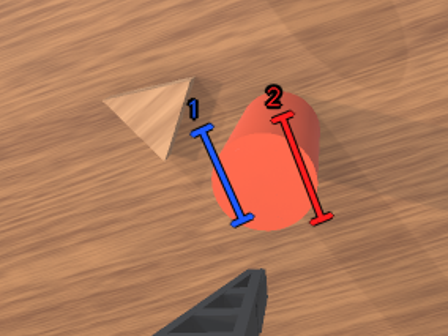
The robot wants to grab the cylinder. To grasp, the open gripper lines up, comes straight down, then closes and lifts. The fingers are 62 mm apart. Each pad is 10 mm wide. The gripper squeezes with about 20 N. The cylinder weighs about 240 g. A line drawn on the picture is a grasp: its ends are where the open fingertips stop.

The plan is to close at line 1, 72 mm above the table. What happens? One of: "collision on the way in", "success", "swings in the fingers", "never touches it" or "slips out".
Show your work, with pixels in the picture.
Open fingertips: (202, 130) and (242, 220)
Way in: clear.
The fingers overlap it by 29 mm from their tips.
They meet a corner or a slope.
That's too steep for friction to hold.
Answer: slips out
